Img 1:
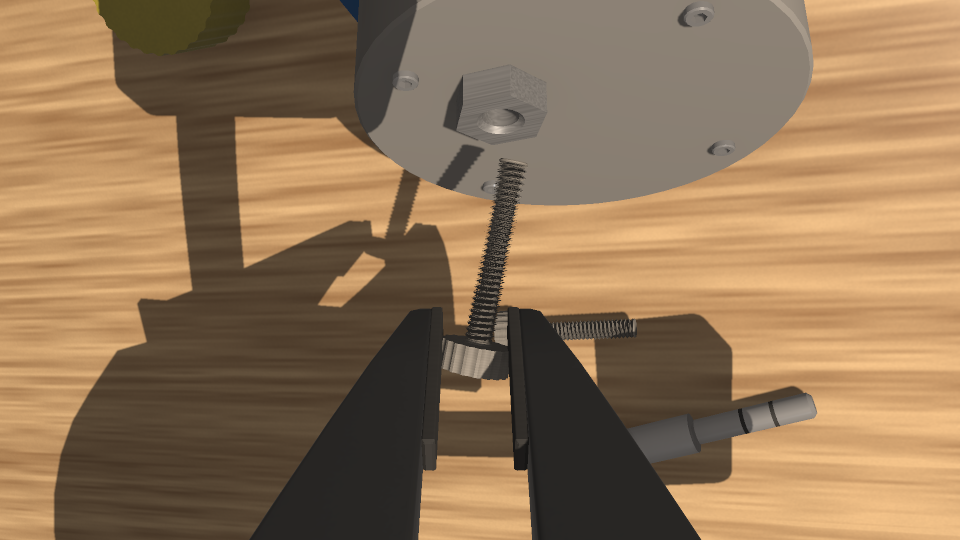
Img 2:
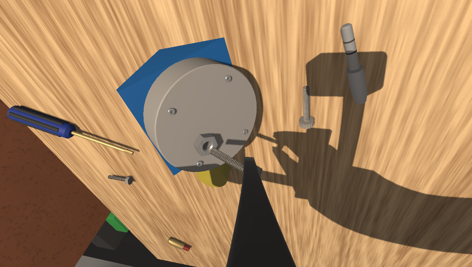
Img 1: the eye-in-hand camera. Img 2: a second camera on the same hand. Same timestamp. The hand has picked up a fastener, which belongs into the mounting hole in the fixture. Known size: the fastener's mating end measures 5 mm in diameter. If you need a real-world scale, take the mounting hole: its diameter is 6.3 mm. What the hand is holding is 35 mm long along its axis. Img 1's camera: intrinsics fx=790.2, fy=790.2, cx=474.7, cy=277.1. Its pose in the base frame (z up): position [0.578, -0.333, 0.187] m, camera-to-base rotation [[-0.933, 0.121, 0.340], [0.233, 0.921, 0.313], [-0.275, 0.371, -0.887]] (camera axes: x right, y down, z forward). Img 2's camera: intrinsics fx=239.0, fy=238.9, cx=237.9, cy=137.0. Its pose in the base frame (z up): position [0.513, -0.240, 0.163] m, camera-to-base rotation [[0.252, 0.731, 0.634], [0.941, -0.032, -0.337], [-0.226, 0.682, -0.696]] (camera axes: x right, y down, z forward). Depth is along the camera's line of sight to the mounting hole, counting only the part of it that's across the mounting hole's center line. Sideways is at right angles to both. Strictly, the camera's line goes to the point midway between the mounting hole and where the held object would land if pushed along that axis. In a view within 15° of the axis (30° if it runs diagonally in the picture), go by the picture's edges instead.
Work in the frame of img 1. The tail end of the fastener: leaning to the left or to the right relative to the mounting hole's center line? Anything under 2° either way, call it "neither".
Left
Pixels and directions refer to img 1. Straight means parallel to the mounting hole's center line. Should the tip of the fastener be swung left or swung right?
It should be swung left.
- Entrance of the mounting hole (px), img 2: (207, 146)
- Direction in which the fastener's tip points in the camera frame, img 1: [0.19, -0.98, -0.06]
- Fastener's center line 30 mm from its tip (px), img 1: (478, 340)
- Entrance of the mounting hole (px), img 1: (500, 121)
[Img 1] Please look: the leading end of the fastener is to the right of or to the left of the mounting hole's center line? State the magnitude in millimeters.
Right, 2.1 mm
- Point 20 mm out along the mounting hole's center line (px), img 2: (223, 160)
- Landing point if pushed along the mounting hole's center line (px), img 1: (513, 116)
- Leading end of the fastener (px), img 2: (211, 150)
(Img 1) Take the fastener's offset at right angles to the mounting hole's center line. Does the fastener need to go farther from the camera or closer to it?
Farther from the camera, by 1.6 mm.
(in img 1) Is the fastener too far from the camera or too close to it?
Too close to the camera, by 1.6 mm.
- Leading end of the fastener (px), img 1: (513, 161)
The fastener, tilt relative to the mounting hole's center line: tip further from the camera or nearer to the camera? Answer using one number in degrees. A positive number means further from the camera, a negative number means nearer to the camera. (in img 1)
-23
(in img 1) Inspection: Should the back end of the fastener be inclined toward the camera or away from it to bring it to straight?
The back end should be inclined 23° toward the camera.
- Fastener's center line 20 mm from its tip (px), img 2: (236, 165)
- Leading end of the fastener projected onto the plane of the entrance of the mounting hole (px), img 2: (205, 144)
